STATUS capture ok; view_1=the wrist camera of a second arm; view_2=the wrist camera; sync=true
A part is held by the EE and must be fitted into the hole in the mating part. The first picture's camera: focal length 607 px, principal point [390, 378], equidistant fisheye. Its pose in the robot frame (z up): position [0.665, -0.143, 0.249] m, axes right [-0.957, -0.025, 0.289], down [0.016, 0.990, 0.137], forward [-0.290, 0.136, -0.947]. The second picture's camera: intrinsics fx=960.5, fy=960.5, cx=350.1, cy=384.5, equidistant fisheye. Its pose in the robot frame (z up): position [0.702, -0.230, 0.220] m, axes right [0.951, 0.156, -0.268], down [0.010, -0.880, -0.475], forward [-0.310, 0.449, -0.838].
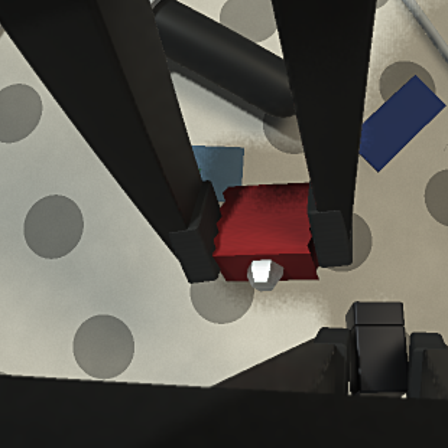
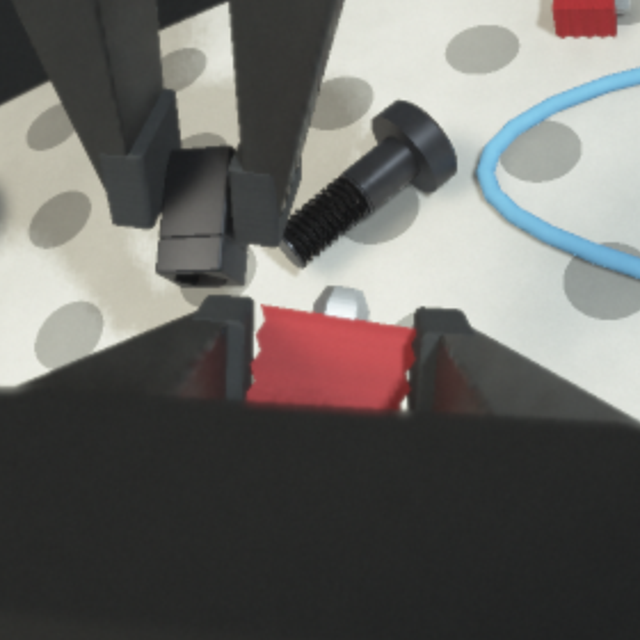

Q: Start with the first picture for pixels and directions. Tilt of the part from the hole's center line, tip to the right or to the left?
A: left

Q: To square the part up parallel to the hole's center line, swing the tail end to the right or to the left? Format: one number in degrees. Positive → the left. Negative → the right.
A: 7

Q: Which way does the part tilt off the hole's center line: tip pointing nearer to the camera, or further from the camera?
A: nearer

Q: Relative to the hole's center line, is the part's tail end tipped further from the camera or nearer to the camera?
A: further

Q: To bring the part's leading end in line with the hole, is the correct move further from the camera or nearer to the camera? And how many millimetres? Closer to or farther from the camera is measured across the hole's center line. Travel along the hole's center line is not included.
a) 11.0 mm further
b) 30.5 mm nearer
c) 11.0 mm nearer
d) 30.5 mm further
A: a

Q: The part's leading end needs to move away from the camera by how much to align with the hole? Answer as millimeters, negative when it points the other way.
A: 11.0

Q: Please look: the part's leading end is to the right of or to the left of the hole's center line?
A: left

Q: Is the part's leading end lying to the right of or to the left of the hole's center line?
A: left

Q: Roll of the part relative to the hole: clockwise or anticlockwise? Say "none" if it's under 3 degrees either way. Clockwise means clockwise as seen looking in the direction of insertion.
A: clockwise

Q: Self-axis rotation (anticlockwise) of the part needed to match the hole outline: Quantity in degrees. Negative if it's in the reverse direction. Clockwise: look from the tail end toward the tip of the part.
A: 18
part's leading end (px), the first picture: [263, 286]
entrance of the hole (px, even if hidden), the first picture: [373, 308]
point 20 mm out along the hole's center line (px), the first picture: [368, 240]
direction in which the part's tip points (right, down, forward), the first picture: [-0.03, 0.95, -0.32]
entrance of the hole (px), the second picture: [200, 280]
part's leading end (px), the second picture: [344, 288]
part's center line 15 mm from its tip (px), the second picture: [330, 378]
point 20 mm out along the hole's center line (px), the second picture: [191, 388]
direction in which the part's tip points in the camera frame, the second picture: [0.16, -0.99, 0.01]
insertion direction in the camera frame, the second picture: [0.06, -0.99, 0.14]
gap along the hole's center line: 3.7 mm
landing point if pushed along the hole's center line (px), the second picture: [346, 267]
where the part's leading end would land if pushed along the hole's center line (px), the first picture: [263, 300]
